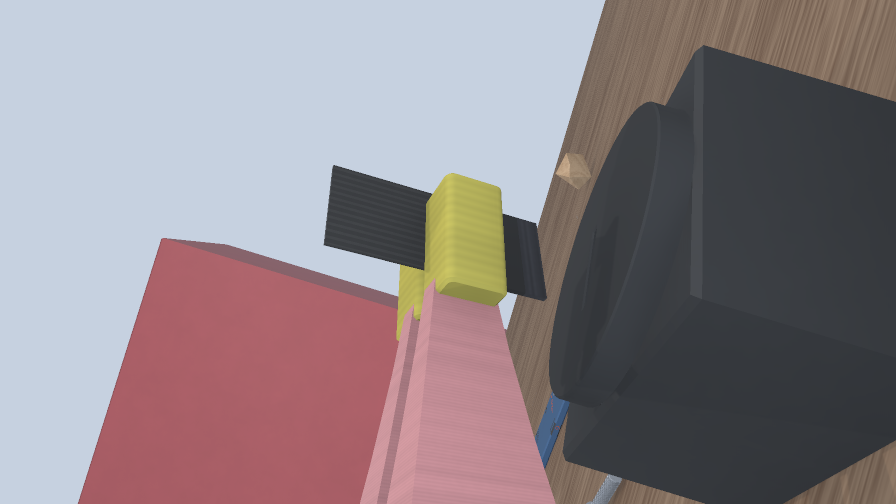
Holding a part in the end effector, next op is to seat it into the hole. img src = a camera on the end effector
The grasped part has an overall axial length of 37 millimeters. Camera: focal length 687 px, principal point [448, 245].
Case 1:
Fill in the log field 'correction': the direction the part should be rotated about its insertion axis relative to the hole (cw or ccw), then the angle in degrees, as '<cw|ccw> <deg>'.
cw 4

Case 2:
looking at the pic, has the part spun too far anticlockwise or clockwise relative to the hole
anticlockwise

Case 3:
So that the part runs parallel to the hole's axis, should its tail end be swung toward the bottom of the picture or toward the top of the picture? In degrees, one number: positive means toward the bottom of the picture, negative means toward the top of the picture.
-1

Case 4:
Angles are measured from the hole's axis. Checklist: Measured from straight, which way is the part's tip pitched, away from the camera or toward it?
The tip is pitched 21° away from the camera.

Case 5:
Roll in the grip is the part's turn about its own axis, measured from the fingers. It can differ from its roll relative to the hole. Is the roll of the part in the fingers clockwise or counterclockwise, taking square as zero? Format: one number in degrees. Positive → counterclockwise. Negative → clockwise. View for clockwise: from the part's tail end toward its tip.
4

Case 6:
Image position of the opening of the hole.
[589, 265]

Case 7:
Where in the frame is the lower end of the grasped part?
[540, 260]

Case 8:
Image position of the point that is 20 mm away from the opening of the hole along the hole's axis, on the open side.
[478, 231]

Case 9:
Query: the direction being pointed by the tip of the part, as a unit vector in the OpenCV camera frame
[0.91, 0.24, 0.34]

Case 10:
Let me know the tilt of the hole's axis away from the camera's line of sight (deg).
79°

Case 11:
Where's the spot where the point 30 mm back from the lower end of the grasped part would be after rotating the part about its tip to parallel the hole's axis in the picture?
[372, 210]

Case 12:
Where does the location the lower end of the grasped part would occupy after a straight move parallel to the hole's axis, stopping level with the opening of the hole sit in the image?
[587, 275]
